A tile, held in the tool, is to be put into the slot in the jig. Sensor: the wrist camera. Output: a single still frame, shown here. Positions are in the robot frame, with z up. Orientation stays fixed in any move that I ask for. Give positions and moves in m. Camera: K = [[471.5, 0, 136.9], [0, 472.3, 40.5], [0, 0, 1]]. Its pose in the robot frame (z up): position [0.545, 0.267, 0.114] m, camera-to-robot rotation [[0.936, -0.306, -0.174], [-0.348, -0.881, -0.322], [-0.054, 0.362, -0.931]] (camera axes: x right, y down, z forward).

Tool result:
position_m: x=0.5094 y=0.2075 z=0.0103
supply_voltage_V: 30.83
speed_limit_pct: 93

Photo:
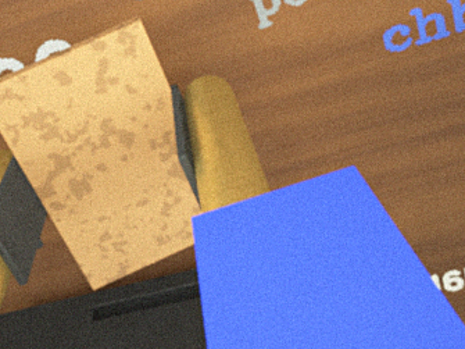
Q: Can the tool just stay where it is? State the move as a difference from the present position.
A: x=0.0000 y=0.0000 z=0.0000
